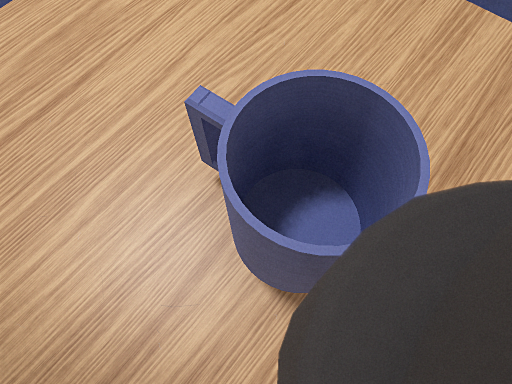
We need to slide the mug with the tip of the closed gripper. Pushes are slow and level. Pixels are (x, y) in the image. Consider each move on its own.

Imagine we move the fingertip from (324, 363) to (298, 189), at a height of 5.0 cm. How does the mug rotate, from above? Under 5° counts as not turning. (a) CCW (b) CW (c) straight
c

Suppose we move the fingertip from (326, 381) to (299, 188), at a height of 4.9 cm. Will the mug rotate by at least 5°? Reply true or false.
false

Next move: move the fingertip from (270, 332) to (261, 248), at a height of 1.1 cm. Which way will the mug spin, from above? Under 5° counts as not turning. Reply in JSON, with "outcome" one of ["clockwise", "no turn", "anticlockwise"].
{"outcome": "clockwise"}

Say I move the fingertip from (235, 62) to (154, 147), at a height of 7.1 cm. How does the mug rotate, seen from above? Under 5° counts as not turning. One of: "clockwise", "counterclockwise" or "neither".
counterclockwise

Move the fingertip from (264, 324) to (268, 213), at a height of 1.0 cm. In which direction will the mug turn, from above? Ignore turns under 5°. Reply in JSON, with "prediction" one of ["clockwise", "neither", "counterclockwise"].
{"prediction": "clockwise"}

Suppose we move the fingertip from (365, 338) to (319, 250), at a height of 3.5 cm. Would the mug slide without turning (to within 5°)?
Yes

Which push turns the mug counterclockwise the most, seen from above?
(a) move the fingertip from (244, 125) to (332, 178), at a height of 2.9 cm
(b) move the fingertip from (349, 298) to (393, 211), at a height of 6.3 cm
(b)
